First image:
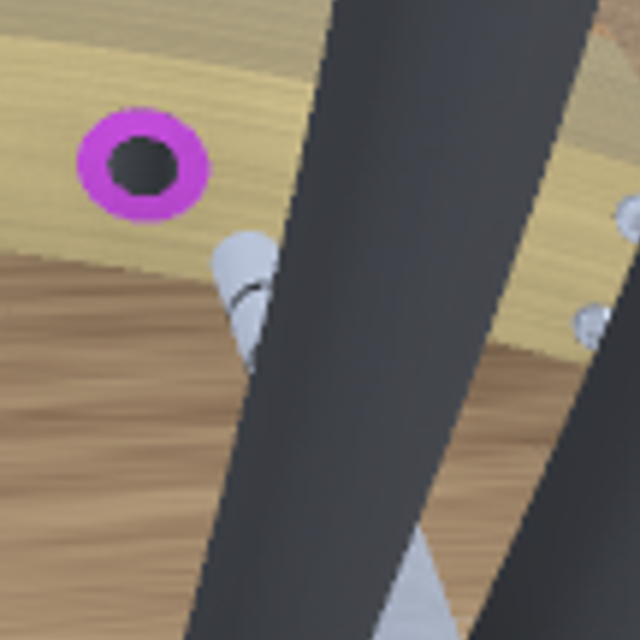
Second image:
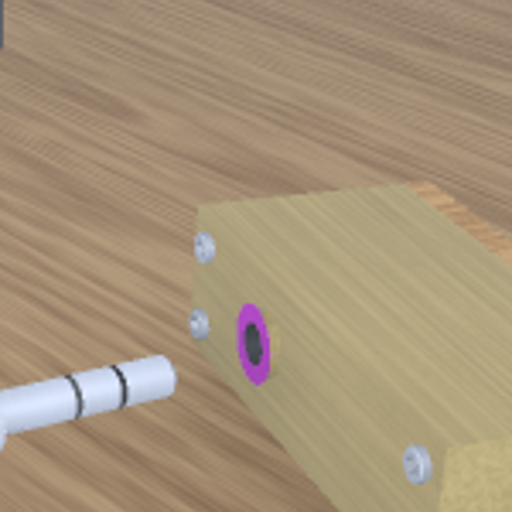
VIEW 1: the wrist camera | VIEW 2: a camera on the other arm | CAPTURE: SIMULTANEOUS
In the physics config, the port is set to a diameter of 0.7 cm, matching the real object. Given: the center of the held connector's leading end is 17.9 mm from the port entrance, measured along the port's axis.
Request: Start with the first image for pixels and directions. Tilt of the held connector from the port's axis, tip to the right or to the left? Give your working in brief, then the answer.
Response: Tip at (244, 256)
10 mm back along its center line: (268, 318)
If it were straight, that would be at (247, 315)
The difference has a component of 21.4 px to the right
At about 12.06 px/mm, that's 21.4 / 12.06 = 1.8 mm
Its back end leans asin(1.8 / 10) = 10° that way, so its tip points to the left
So: Left
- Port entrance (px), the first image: (143, 166)
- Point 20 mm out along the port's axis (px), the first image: (137, 266)
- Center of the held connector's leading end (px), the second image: (169, 374)
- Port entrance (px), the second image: (253, 344)
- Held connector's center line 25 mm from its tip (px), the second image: (20, 409)
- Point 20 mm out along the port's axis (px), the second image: (133, 359)
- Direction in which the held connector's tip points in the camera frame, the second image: [0.87, -0.19, 0.46]
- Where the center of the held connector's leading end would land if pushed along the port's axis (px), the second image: (278, 359)
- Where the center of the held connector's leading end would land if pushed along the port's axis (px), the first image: (239, 167)
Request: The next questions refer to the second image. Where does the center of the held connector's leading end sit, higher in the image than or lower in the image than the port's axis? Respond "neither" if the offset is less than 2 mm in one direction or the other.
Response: Lower
